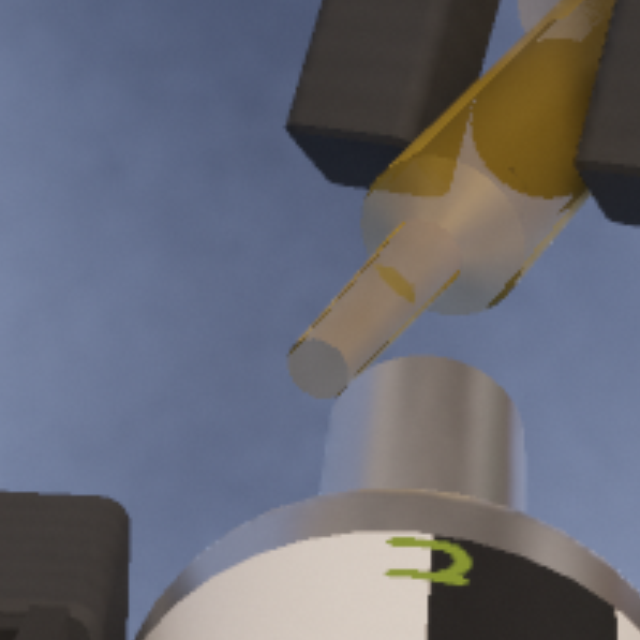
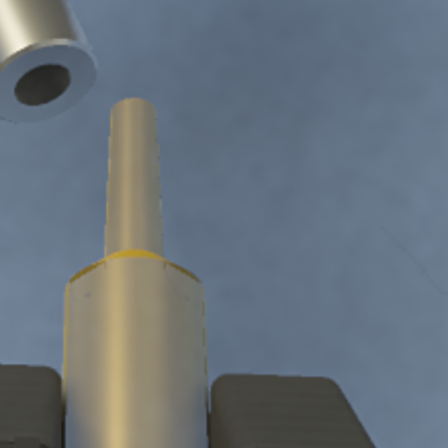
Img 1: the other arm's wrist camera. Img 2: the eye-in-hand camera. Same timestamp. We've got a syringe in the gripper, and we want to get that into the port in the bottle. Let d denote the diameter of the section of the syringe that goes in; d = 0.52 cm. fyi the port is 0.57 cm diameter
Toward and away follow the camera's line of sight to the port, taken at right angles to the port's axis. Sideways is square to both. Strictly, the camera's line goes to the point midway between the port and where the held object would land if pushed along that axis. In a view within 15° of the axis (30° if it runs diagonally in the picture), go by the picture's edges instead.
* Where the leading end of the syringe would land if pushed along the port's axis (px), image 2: (109, 63)
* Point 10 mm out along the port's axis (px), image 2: (76, 161)
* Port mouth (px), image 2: (42, 85)
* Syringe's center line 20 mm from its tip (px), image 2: (134, 292)
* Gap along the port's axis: 7 mm
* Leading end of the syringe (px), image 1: (318, 368)
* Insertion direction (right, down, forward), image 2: [-0.25, -0.75, 0.61]
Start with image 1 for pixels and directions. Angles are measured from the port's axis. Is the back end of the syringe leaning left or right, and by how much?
Right, 20°
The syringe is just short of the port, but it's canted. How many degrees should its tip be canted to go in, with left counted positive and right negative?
-20°
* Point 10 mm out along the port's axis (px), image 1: (431, 350)
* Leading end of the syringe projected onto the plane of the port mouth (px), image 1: (309, 425)
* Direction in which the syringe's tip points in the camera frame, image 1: [-0.50, 0.40, -0.77]
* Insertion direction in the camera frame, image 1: [-0.18, 0.45, -0.87]
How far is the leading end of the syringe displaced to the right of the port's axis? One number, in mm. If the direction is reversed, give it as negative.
-7
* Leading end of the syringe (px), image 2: (133, 112)
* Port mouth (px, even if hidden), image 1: (425, 436)
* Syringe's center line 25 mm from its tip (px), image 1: (466, 209)
